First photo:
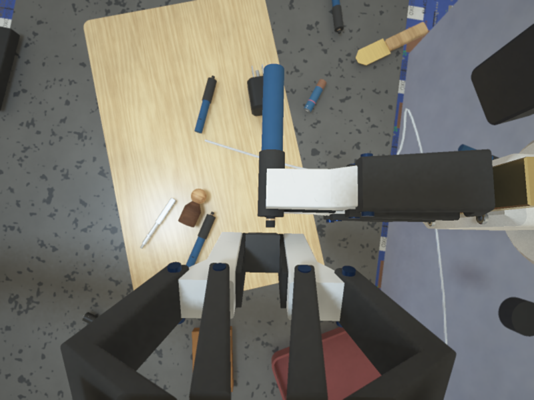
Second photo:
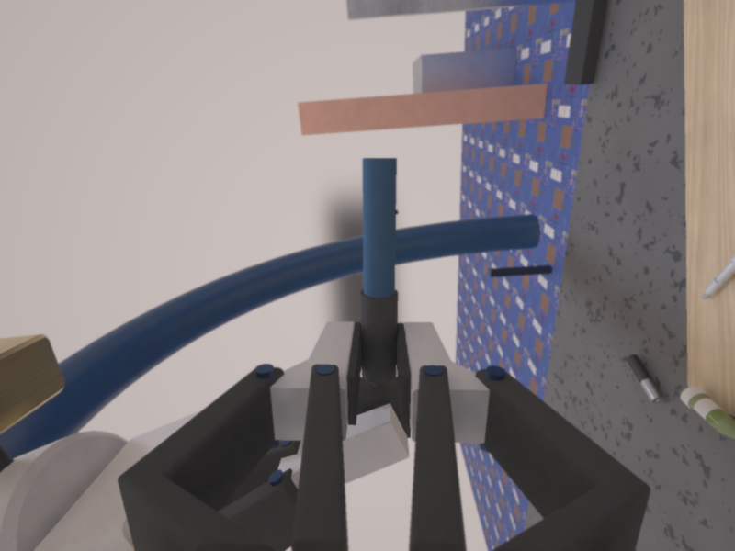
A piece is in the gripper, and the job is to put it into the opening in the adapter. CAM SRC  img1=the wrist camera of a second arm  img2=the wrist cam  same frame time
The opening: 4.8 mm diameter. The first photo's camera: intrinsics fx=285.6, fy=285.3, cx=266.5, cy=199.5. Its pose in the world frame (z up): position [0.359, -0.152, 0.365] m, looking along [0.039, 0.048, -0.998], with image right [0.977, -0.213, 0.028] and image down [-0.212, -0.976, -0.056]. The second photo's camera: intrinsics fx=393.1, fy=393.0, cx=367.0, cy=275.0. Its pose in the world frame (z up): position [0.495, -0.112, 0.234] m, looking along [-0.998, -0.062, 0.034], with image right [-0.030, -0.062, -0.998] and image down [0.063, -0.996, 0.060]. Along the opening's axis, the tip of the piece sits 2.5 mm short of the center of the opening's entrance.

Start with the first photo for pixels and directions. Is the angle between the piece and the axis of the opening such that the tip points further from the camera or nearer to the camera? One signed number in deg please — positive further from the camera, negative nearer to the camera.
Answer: -1
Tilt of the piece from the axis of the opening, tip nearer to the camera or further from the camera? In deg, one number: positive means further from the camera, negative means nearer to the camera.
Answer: -1
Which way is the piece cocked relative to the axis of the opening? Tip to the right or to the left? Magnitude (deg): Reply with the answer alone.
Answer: 0 deg
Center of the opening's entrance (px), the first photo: (261, 232)
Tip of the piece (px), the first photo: (270, 227)
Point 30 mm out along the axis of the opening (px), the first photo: (262, 166)
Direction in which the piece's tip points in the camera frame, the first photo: [-0.02, 0.99, -0.12]
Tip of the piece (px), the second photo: (379, 385)
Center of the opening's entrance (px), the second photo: (378, 385)
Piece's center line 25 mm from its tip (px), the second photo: (379, 319)
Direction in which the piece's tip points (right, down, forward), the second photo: [0.01, 0.95, 0.30]
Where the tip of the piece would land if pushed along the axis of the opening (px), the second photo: (379, 392)
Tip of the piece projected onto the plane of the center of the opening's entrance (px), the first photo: (270, 233)
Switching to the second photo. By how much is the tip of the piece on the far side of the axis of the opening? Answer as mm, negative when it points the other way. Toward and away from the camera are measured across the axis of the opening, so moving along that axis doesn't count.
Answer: -4.0
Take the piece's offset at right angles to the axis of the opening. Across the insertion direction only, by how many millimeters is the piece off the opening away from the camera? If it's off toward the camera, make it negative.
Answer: -4.0 mm
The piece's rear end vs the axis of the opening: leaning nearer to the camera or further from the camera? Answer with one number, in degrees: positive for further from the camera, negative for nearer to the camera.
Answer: 0
